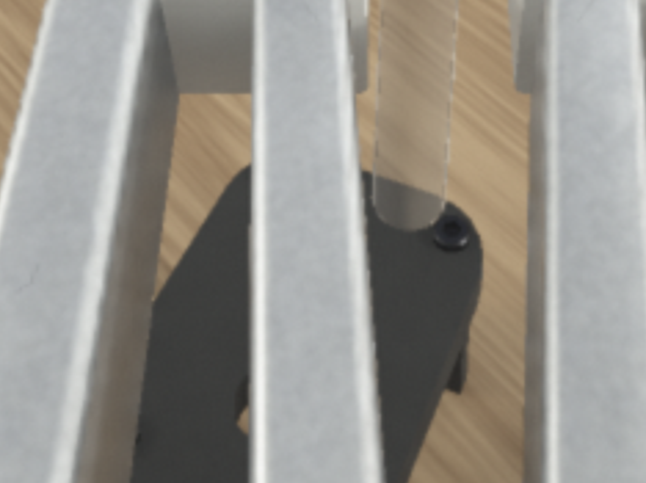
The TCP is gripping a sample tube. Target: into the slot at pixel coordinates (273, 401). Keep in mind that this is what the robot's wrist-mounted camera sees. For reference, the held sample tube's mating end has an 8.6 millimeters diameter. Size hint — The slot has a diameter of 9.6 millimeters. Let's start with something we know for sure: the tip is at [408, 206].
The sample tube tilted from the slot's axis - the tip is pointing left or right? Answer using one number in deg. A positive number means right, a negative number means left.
-3
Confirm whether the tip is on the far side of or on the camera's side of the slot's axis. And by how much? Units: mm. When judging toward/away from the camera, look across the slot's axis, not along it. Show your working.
Tip at [408, 206], slot at [273, 401]
Gap along the axis ≈ 22.4 mm
Pushed straight in, it lands at [407, 322]
Its miss has a component of 69.7 px away from the camera
Scale that way ≈ 7.68 px/mm
Offset = 69.7 / 7.68 = 9.1 mm
Answer: 9.1 mm to the far side
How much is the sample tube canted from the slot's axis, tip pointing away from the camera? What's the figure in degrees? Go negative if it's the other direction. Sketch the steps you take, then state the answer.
If it were straight, the sample tube would be seen about 38° from end-on
It's seen about 48° from end-on
Its top leans 48 - 38 = 10° away from the camera, so its tip points towards the camera
Answer: -10
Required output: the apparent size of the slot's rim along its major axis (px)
82
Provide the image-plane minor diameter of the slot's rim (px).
75
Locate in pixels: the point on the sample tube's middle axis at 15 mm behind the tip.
[413, 101]
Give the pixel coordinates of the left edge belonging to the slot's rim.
[233, 404]
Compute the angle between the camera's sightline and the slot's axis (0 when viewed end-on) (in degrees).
31
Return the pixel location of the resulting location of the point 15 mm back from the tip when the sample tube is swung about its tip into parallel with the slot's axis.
[408, 117]
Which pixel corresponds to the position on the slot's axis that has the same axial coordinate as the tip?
[263, 284]
